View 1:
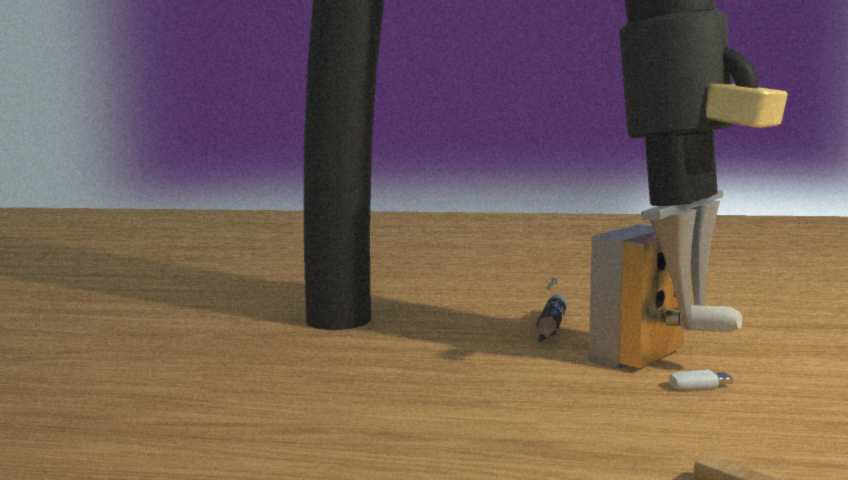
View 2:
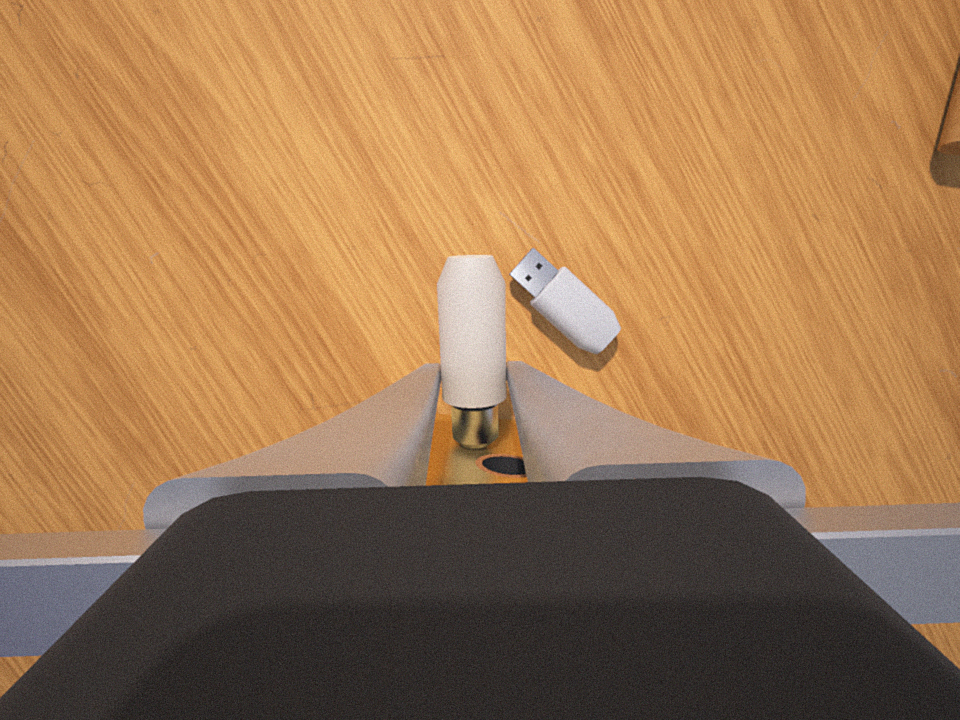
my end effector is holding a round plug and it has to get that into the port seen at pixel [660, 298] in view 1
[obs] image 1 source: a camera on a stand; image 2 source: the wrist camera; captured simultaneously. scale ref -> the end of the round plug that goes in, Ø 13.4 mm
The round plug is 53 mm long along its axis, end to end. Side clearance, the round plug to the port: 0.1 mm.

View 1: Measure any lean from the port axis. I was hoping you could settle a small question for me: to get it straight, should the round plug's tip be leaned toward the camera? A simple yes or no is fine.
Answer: No
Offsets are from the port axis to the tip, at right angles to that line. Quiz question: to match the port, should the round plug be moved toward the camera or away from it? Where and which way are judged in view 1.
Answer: Toward it
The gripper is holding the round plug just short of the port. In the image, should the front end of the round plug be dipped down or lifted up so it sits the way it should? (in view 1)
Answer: up
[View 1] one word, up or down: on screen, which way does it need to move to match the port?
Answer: up
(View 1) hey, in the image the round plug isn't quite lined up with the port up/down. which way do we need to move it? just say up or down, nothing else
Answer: up
